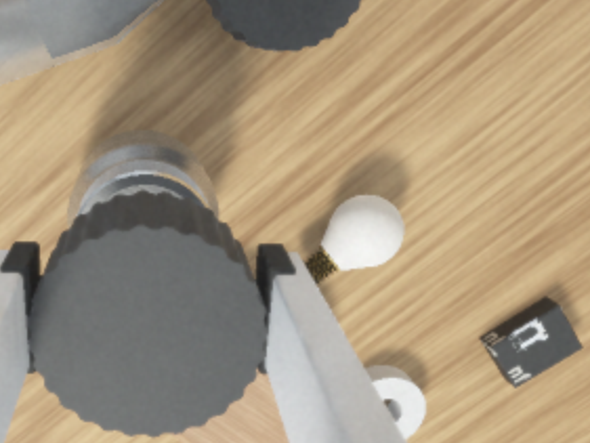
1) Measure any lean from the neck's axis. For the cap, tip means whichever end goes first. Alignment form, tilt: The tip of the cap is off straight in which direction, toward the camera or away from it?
The tip is off straight by 3° toward the camera.
